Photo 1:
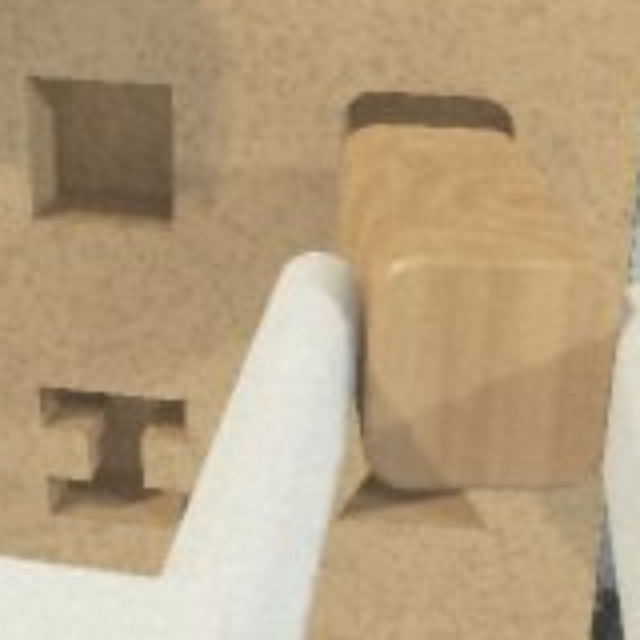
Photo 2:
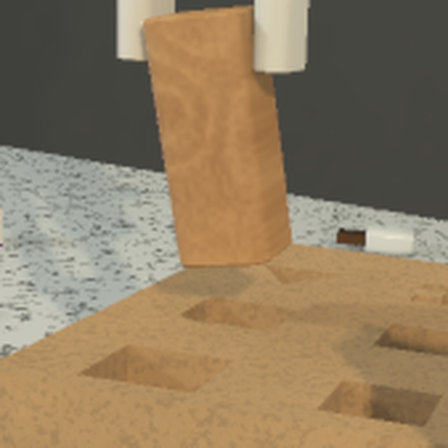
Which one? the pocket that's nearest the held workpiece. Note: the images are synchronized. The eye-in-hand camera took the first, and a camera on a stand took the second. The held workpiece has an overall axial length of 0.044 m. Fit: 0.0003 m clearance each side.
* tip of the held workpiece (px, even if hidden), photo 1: (427, 213)
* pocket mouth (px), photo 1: (425, 177)
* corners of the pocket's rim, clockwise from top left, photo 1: (342, 88), (517, 99), (506, 262), (338, 250)
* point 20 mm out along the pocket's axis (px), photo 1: (411, 245)
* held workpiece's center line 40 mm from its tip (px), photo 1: (485, 360)
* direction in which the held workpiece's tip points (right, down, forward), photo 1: [-0.17, -0.21, 0.96]
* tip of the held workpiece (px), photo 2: (237, 254)
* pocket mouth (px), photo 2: (239, 313)
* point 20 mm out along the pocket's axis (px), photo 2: (245, 209)
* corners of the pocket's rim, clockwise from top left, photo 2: (174, 317), (210, 296), (300, 309), (271, 331)
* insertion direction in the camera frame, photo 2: [-0.09, 0.95, 0.30]
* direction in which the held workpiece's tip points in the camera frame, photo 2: [0.10, 0.93, 0.34]
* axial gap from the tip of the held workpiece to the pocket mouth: 11 mm
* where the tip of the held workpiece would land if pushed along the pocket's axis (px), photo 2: (234, 312)
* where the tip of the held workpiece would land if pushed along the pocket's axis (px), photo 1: (434, 177)
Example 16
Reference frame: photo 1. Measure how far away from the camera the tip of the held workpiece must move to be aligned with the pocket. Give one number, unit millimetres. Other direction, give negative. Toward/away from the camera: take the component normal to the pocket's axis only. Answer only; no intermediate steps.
0
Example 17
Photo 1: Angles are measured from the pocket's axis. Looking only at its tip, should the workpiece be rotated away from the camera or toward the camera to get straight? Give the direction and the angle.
Toward the camera, 6.4°
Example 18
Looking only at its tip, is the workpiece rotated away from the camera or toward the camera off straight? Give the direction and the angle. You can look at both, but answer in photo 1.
Away from the camera, 6.4°
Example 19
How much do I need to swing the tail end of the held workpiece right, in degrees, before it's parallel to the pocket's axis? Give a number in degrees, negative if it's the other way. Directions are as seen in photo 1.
-8.9
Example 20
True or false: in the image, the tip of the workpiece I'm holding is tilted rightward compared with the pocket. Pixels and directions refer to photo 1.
False
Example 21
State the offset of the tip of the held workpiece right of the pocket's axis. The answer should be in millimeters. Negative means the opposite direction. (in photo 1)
1
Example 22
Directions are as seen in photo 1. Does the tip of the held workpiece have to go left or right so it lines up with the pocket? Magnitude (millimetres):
left, 1 mm
